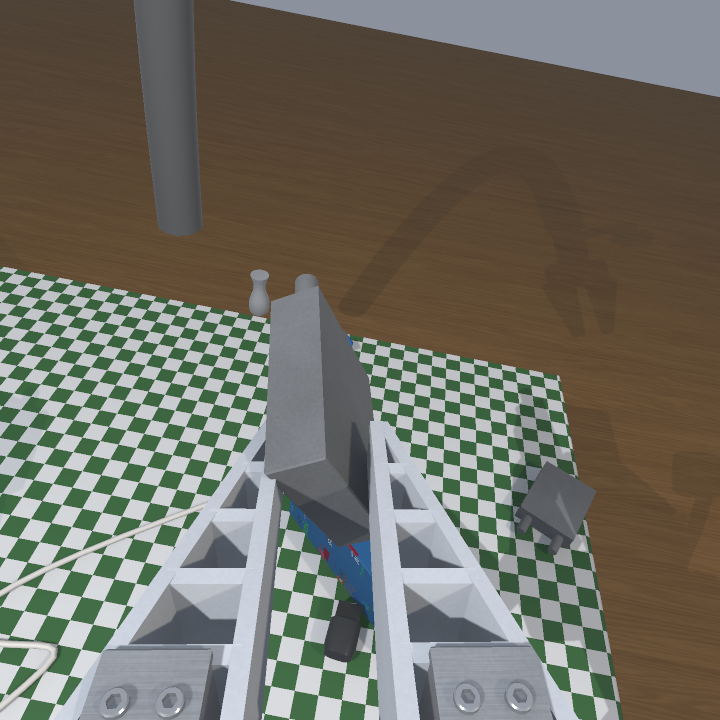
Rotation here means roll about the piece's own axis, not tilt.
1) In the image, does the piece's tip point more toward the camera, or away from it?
Away
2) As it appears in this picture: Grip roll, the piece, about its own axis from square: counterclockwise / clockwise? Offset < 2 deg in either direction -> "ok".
Counterclockwise
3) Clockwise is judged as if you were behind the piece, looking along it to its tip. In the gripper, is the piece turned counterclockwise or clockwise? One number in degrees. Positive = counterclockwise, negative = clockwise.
23
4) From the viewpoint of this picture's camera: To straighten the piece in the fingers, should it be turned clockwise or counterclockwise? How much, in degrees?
23 deg clockwise
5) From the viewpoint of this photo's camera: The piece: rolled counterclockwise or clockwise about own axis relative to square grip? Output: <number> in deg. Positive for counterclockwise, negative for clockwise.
23
